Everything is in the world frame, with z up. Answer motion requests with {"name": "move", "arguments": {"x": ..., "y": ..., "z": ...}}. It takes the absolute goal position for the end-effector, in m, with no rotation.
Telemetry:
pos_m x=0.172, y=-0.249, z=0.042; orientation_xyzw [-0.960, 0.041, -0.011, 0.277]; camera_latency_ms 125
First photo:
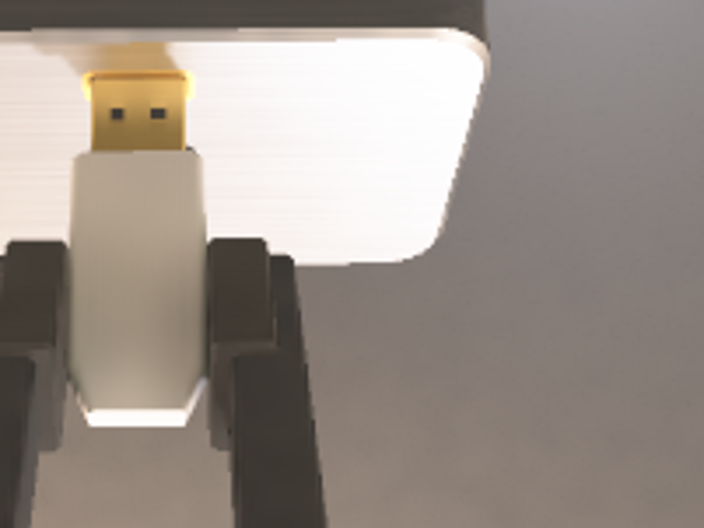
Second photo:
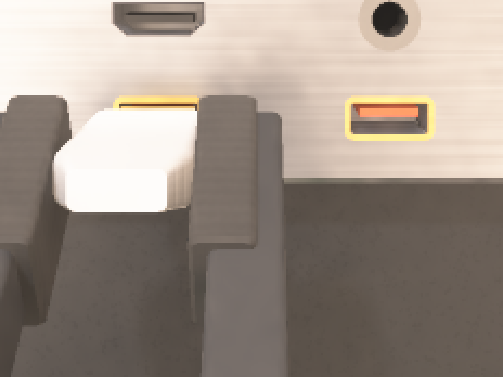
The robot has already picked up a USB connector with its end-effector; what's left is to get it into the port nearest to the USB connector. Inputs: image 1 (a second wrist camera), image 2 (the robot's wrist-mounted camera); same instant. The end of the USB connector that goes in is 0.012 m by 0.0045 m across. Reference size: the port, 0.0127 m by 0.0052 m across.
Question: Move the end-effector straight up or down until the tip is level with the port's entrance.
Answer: {"name": "move", "arguments": {"x": 0.172, "y": -0.249, "z": 0.042}}
